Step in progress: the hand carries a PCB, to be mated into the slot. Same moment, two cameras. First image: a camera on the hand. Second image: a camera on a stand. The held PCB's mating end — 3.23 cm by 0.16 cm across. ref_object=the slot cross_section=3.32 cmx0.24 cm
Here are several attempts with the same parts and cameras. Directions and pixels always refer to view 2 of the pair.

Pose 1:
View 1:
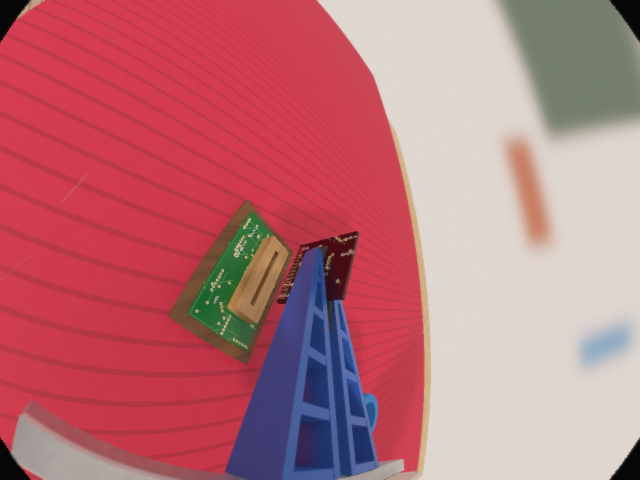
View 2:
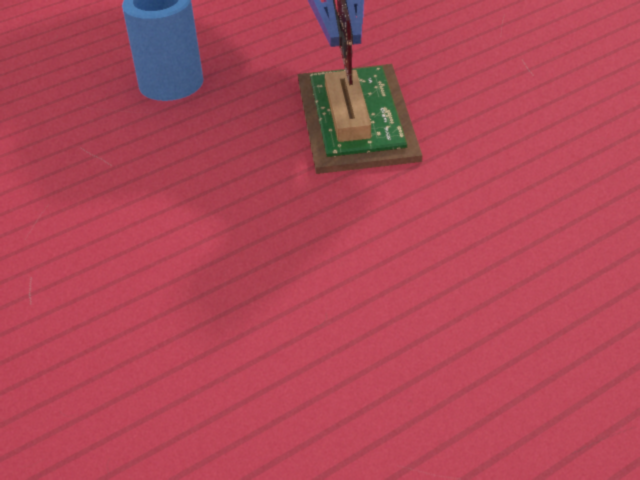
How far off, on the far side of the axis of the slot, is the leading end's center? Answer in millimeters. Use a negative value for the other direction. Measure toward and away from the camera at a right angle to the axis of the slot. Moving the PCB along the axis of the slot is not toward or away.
0

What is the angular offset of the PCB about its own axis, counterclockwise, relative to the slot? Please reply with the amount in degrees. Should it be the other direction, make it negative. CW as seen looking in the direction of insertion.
0.0

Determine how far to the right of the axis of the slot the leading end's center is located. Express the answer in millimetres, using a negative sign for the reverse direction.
0

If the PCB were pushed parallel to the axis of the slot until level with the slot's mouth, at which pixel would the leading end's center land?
(347, 98)

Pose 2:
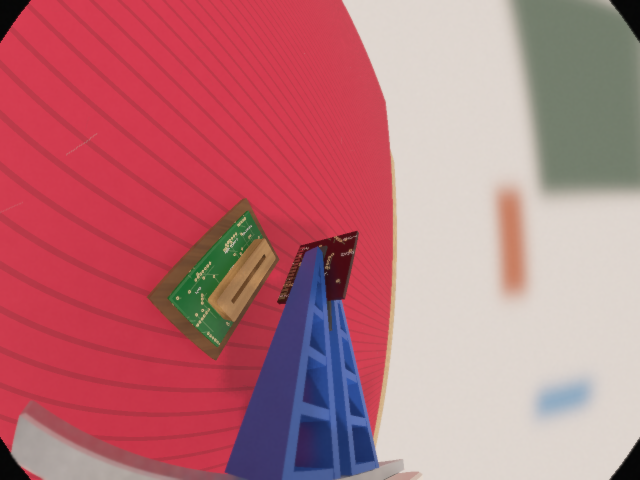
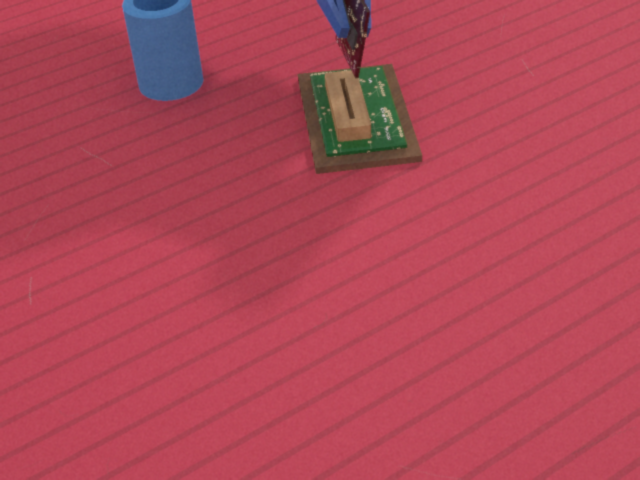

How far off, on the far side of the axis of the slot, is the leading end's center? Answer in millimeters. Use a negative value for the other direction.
-4

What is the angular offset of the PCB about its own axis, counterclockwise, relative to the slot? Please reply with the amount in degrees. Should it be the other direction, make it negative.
7.6

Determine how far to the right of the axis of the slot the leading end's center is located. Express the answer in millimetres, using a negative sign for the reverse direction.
0

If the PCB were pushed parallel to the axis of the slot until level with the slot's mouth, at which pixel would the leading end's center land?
(348, 102)

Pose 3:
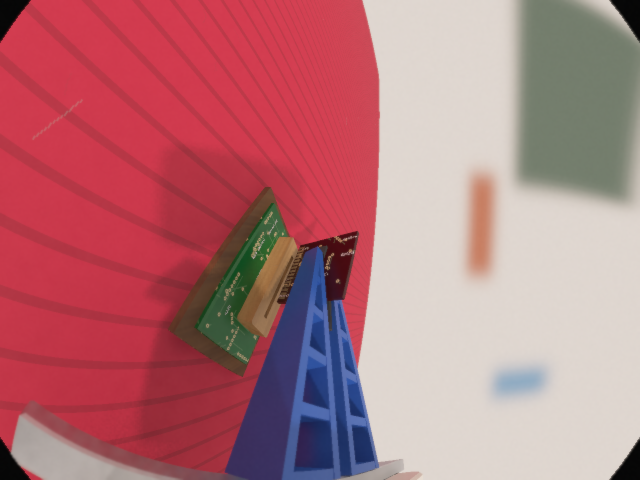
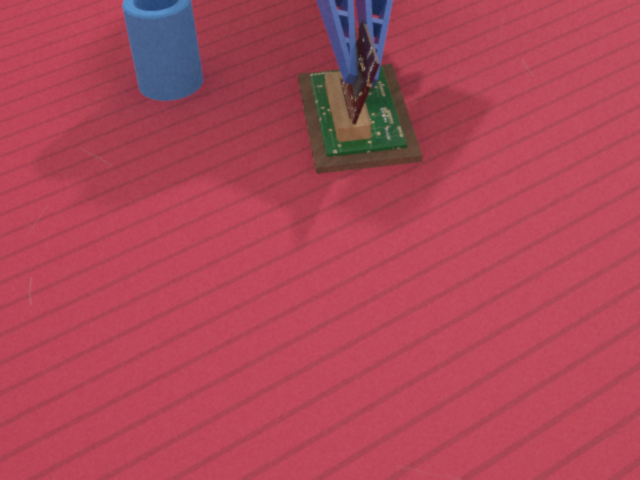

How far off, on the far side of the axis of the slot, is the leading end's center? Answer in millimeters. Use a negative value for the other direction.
-8

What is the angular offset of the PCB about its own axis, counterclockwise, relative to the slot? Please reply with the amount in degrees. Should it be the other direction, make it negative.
0.9

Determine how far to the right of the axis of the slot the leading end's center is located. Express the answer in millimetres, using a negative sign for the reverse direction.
0

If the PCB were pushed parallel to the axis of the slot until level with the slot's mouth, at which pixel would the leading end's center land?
(348, 107)

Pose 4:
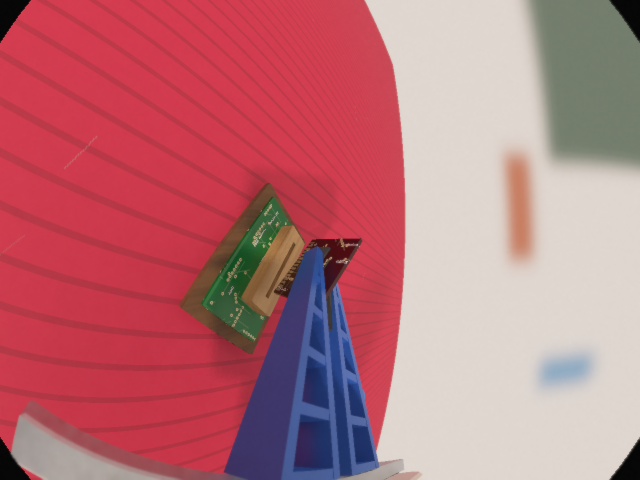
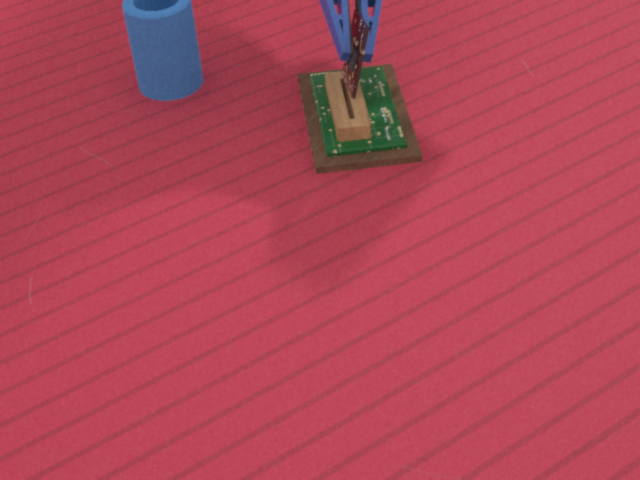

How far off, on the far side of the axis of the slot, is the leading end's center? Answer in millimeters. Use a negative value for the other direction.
-2

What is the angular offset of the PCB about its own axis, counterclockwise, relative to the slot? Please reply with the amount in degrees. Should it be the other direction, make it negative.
-0.9

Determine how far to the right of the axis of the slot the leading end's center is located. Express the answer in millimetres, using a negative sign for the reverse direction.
1

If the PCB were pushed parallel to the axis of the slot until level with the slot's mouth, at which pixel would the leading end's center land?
(348, 100)

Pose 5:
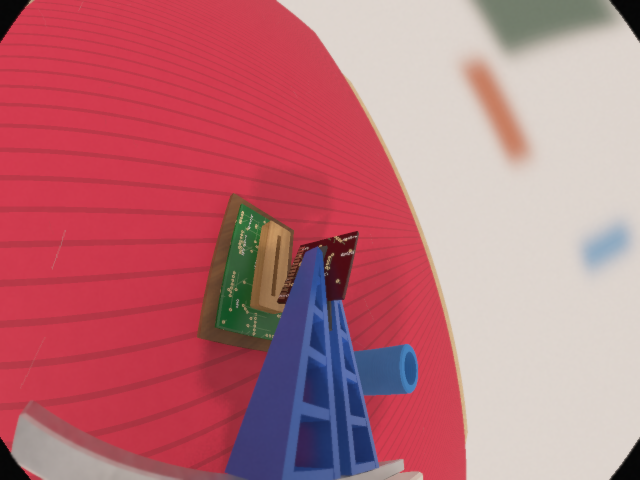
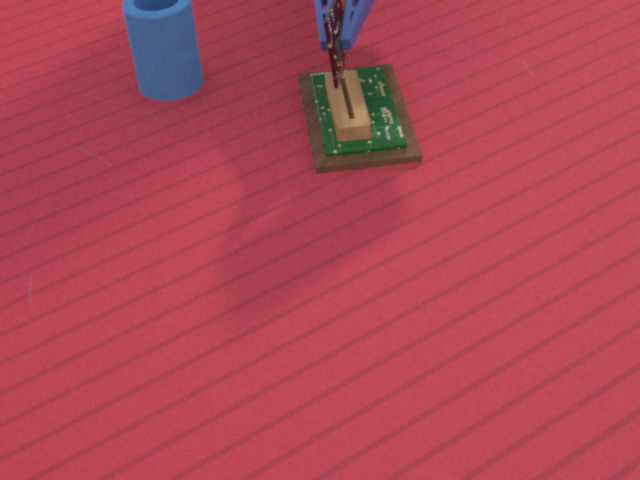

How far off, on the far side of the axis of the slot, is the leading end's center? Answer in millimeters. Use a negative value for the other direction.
7

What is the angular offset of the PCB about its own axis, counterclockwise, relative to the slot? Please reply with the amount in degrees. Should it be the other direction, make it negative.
-16.8

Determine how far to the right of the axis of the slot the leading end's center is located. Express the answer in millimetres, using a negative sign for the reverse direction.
-2

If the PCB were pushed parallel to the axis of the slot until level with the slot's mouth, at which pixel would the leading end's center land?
(343, 89)
